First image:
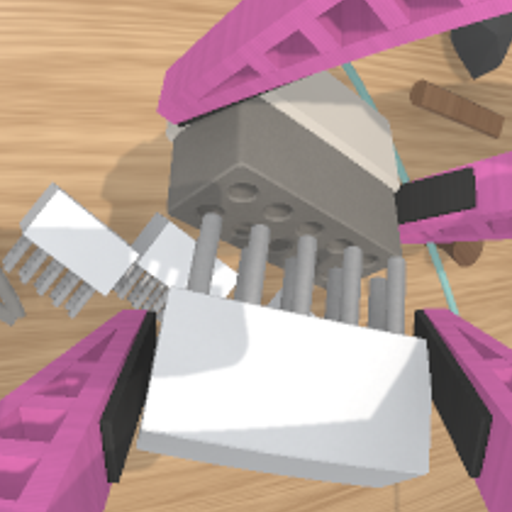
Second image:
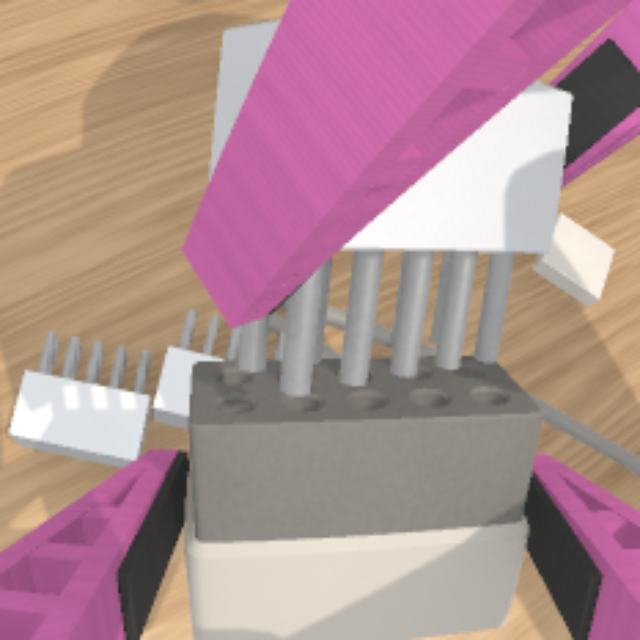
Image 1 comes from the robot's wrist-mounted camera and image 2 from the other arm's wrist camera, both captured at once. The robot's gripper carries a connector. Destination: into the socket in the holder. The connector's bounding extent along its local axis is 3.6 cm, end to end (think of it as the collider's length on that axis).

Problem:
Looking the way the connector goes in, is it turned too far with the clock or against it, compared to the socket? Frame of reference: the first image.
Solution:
Against it
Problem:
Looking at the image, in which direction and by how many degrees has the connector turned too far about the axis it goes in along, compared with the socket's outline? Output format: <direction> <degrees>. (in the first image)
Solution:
counterclockwise 31
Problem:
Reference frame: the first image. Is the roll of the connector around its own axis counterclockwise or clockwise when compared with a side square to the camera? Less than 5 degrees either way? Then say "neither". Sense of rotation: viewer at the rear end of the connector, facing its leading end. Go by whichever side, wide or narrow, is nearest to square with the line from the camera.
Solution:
clockwise
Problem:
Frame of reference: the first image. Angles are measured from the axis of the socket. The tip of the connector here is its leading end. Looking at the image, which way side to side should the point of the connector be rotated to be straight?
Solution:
Left
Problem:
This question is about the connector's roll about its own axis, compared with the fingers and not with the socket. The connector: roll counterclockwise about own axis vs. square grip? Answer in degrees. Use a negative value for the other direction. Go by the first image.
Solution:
-13
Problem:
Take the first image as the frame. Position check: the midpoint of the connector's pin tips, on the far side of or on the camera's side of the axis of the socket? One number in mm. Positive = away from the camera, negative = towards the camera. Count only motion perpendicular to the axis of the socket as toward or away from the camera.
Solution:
-2.9
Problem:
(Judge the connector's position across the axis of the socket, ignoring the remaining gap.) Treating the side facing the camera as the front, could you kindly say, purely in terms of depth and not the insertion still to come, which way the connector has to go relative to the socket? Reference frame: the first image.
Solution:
Toward the back
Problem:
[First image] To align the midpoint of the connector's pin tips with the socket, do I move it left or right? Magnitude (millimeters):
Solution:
left, 1.2 mm
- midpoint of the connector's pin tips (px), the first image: (300, 251)
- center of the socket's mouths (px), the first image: (293, 238)
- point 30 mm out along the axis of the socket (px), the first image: (298, 403)
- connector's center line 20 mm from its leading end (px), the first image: (288, 362)
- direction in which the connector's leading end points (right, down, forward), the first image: [0.13, -0.86, 0.50]
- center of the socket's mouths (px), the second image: (361, 385)
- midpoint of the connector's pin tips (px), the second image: (379, 362)
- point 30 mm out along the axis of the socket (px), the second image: (376, 144)
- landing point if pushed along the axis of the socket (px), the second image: (377, 395)
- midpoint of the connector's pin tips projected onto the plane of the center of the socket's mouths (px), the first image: (299, 230)
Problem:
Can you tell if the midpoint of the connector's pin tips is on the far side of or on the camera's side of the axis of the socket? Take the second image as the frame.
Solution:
camera's side
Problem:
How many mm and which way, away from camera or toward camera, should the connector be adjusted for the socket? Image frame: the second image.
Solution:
2.4 mm away from the camera.
